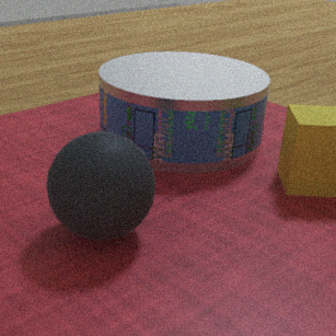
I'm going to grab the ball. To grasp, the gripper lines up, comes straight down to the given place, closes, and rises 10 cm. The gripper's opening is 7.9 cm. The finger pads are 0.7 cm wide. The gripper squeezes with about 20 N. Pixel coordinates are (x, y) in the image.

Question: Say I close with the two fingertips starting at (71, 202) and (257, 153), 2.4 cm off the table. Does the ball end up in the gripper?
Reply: No
